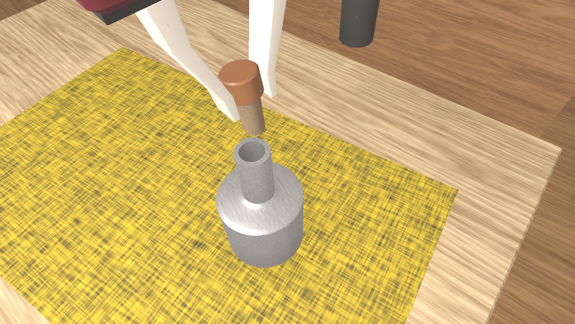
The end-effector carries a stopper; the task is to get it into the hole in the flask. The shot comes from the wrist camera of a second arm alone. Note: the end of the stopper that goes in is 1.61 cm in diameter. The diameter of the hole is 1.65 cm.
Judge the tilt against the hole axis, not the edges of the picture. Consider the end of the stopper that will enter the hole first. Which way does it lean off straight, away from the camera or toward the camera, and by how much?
Toward the camera, 3°

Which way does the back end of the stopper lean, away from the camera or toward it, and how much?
Away from the camera, 3 degrees.

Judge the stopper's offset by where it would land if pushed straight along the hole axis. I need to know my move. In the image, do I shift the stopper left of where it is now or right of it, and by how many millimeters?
Left of it, 4.3 mm

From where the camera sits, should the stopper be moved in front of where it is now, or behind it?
in front

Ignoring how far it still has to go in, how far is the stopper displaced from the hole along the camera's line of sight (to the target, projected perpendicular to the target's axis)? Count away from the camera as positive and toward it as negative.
+12.9 mm

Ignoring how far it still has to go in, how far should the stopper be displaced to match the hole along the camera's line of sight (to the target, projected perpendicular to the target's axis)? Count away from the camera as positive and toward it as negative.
-12.9 mm

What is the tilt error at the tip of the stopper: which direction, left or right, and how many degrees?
Right, 6°

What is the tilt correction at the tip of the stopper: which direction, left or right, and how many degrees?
Left, 6°

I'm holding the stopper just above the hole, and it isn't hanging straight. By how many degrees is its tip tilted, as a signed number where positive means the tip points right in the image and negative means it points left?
6°
